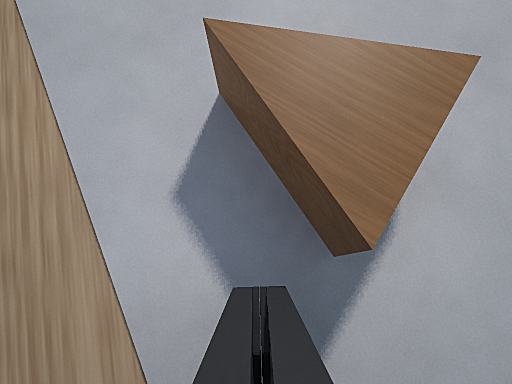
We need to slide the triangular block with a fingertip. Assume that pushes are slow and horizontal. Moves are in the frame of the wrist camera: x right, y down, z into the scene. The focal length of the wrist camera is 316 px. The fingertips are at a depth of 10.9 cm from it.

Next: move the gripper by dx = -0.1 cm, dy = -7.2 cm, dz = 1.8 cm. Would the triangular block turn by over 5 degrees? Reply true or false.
true

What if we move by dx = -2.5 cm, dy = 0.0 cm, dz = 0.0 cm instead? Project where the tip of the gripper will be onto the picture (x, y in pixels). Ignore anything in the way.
(188, 302)

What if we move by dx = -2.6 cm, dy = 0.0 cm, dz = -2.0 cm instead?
(167, 327)

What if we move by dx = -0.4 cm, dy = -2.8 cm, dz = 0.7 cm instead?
(247, 219)
